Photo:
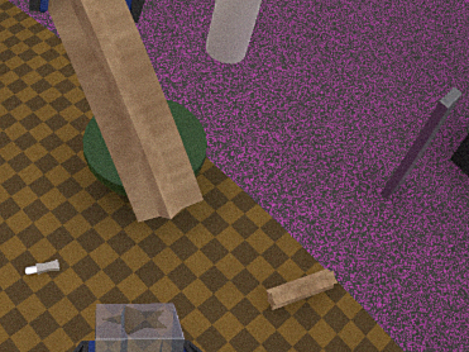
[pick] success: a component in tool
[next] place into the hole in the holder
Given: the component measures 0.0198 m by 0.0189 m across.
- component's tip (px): (170, 207)
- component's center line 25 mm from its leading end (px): (139, 127)
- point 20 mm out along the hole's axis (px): (138, 257)
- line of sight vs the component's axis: 73°
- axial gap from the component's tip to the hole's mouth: 34.5 mm
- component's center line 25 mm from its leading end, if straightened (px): (172, 121)
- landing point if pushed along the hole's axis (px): (165, 315)
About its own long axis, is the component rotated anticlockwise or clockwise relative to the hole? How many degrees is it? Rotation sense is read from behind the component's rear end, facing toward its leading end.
10° anticlockwise
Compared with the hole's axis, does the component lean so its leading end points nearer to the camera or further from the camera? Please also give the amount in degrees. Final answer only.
4° further
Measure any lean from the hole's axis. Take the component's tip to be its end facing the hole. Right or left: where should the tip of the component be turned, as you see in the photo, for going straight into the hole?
left
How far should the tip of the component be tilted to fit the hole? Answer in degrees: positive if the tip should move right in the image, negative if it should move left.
-22°
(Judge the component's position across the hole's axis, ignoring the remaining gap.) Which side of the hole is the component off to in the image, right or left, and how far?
Right, 8.8 mm
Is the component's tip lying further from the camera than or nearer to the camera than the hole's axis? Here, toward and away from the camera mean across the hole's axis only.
further
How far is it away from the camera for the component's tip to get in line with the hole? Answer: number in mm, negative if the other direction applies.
-3.7
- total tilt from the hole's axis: 23°
